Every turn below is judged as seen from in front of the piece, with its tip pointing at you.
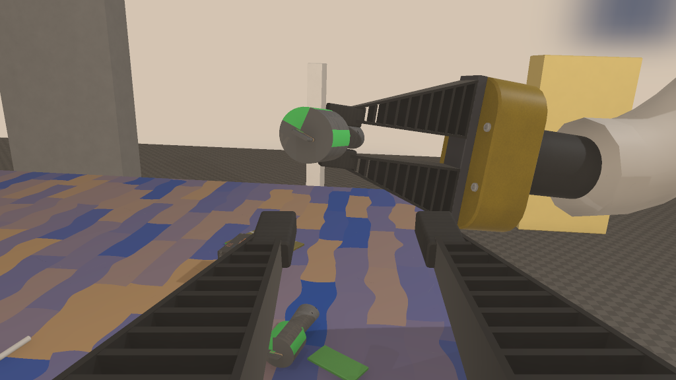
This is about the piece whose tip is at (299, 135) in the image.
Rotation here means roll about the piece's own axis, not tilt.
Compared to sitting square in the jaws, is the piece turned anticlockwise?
No
